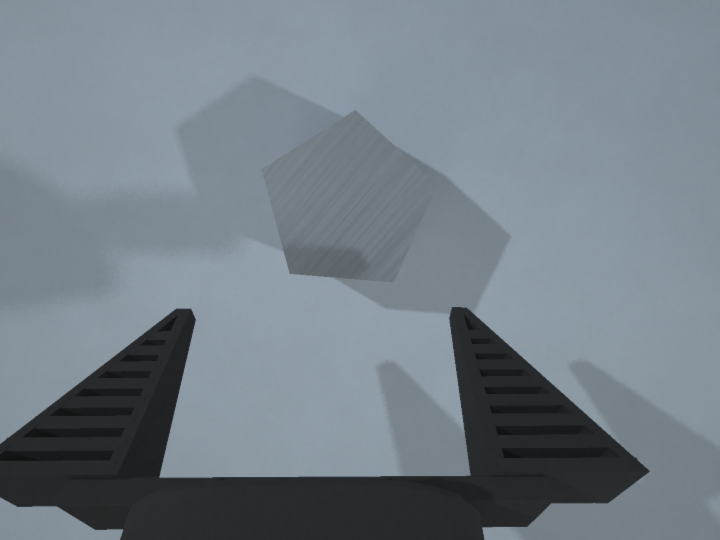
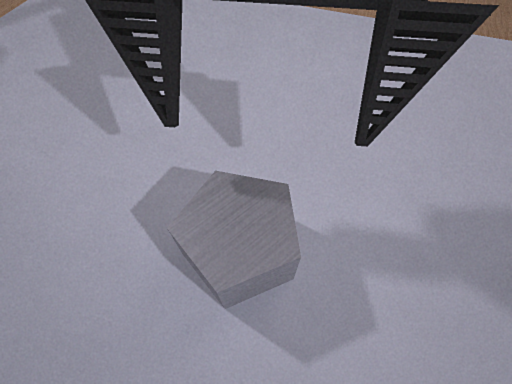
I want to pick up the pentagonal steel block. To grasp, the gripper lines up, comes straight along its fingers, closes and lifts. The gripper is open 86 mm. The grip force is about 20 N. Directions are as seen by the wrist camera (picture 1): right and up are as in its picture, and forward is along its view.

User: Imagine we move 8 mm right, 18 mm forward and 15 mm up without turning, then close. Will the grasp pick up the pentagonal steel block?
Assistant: No
